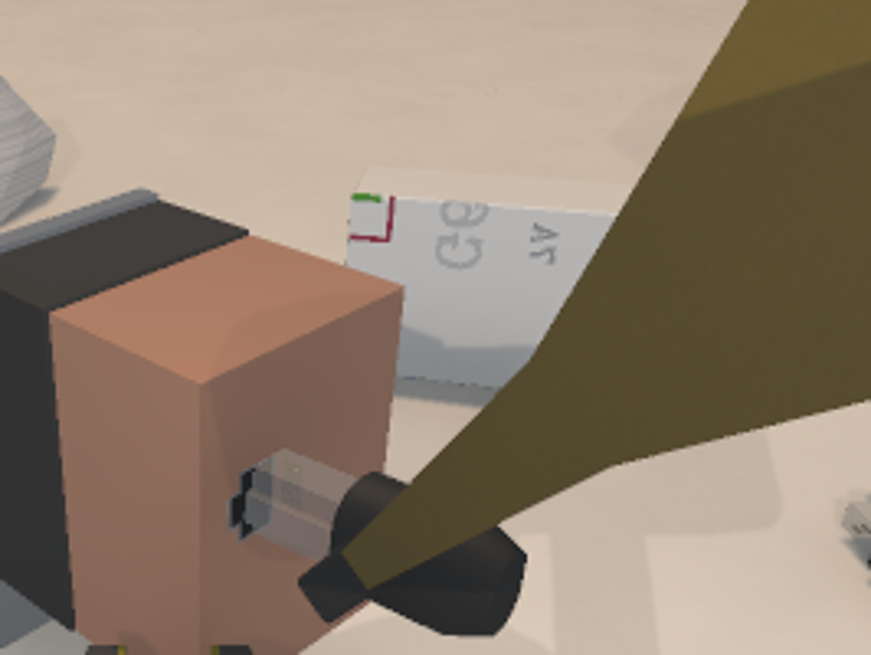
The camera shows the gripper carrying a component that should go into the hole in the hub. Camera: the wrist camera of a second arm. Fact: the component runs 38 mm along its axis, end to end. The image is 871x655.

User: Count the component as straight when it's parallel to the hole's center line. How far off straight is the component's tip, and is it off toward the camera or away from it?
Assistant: 5°, toward the camera
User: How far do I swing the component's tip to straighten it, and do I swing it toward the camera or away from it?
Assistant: 5°, away from the camera
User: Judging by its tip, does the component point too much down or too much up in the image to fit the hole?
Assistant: down
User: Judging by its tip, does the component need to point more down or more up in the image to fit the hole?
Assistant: up
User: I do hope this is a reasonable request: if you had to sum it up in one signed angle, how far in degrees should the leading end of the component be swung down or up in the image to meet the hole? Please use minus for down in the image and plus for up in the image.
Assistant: +4°
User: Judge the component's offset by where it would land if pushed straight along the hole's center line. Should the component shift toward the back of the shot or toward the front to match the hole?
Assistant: Toward the back
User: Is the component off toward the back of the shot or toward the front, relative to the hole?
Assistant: Toward the front
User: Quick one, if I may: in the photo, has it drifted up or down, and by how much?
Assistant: Up, 1.9 mm
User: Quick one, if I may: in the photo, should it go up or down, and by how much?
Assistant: Down, 1.9 mm
